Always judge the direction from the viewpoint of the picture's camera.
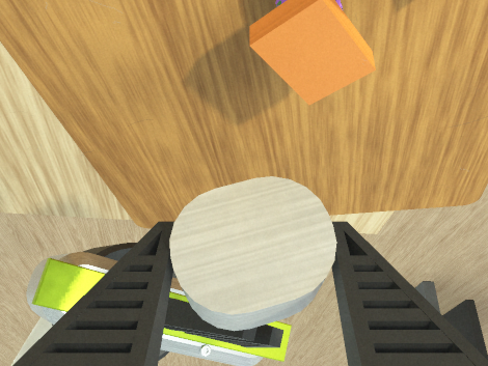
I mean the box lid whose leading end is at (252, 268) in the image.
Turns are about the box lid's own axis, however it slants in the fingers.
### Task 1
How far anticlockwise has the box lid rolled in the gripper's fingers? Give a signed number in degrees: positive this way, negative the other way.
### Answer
17
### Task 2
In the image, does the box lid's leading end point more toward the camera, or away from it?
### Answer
away
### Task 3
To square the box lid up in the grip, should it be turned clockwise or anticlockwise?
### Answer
clockwise
